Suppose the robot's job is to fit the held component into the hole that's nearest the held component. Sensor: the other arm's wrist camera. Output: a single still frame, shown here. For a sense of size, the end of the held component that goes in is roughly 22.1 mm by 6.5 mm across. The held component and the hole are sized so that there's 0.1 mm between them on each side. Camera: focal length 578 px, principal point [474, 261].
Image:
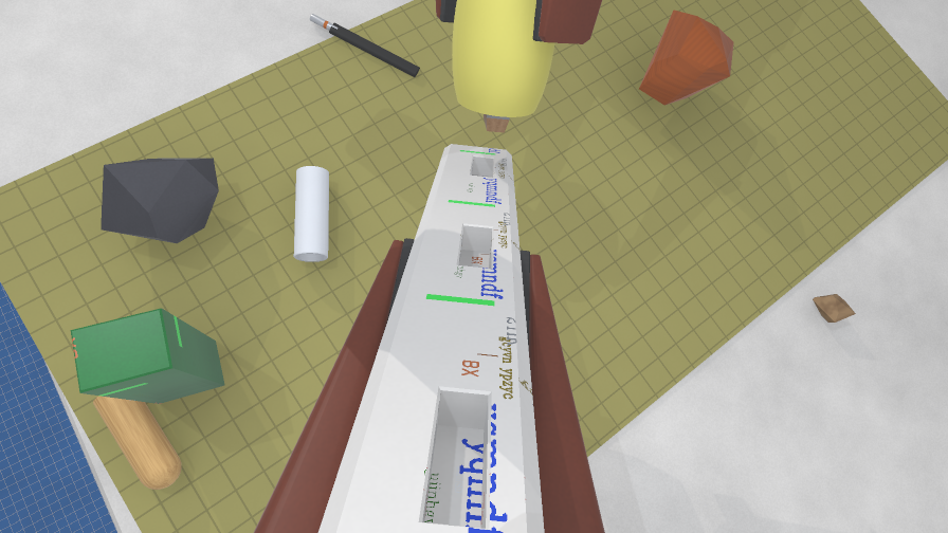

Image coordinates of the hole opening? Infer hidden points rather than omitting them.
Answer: [482, 165]
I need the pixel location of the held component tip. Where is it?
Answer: [493, 125]
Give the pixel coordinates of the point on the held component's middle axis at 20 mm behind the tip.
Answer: [501, 57]
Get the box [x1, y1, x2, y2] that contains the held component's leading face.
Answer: [483, 118, 504, 132]
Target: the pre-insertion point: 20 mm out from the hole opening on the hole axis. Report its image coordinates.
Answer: [489, 102]
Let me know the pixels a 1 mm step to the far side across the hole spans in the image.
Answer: 0.9
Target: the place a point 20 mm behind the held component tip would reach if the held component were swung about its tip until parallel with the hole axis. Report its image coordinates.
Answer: [501, 57]
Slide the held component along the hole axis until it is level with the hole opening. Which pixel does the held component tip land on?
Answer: [488, 166]
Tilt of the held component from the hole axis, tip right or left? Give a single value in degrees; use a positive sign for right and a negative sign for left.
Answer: 0
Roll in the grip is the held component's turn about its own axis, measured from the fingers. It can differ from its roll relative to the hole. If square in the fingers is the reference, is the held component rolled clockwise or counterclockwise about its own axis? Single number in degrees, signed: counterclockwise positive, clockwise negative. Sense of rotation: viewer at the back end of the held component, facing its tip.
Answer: -31
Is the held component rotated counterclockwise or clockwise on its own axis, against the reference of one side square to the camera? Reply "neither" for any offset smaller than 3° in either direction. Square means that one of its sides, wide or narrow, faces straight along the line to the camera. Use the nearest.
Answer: Counterclockwise
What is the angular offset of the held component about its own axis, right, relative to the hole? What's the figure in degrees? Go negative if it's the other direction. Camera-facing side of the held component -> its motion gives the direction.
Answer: 4
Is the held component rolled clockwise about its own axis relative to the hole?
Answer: No
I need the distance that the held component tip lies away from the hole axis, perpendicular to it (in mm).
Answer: 2
